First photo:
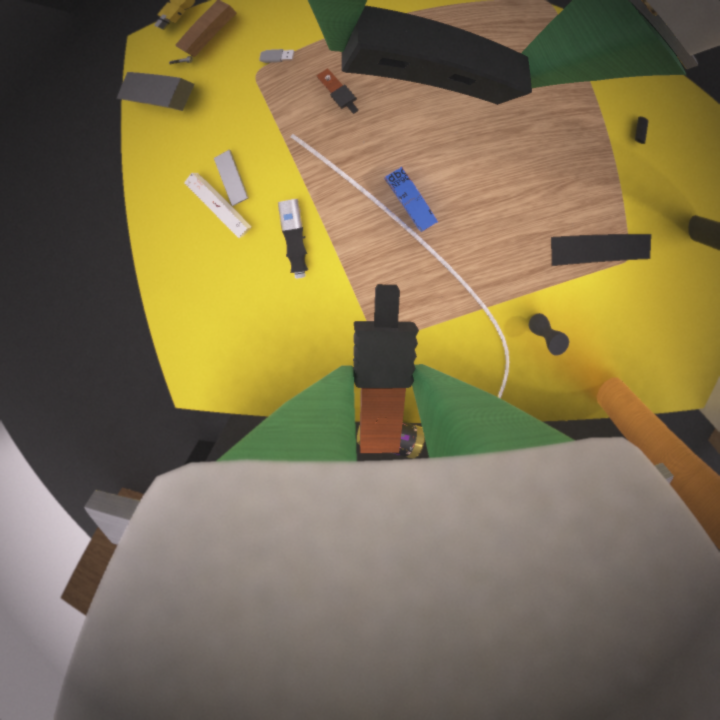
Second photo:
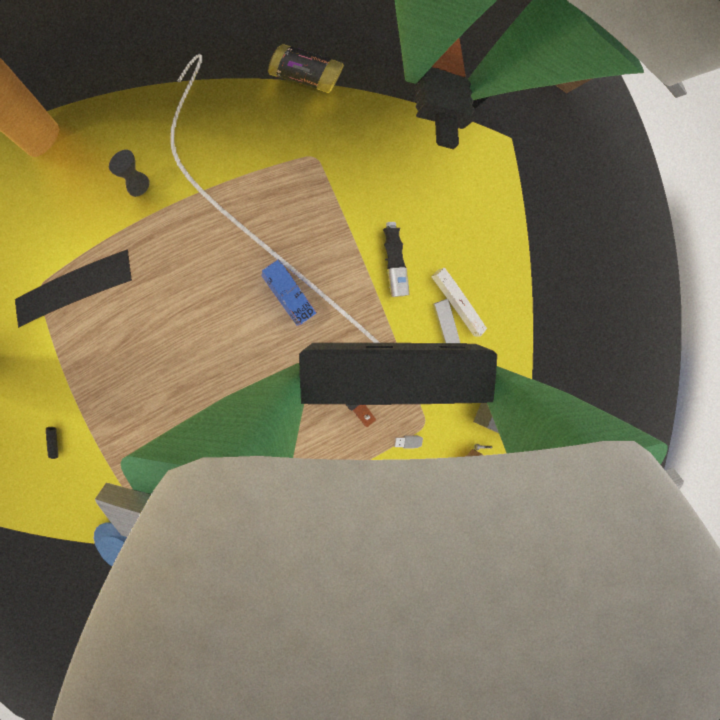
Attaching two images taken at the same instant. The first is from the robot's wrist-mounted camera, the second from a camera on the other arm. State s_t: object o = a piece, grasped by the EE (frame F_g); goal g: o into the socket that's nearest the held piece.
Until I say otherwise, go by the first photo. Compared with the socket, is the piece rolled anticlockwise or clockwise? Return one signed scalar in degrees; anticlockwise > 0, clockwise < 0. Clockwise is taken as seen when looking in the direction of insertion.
14.2
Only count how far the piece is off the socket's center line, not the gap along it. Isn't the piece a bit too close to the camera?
No
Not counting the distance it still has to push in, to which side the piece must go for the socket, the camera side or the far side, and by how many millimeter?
To the camera side, 3.0 mm.
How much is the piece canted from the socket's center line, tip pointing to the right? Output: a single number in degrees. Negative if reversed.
1.4
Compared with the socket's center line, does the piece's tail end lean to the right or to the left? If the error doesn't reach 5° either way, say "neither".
neither
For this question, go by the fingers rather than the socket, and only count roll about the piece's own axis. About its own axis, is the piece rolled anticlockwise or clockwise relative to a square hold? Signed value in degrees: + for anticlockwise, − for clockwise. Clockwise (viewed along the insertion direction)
0.0
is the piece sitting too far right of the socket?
no
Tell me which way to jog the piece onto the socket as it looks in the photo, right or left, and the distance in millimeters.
Right, 2.1 millimeters
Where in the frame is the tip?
[387, 285]
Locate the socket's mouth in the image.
[393, 63]
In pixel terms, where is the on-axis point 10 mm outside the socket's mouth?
[394, 91]
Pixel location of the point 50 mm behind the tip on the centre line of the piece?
[380, 424]
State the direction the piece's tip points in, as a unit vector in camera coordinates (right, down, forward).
[0.02, -0.91, -0.41]
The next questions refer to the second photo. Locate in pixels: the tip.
[447, 146]
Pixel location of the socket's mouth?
[452, 347]
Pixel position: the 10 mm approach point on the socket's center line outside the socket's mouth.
[453, 314]
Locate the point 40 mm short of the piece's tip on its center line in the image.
[440, 64]
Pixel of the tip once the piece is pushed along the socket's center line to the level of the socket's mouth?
[452, 345]
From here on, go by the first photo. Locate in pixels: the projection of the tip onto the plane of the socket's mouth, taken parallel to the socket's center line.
[386, 67]
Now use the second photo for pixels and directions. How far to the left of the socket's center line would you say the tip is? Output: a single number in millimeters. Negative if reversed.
0.2
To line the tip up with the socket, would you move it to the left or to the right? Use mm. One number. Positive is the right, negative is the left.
0.2
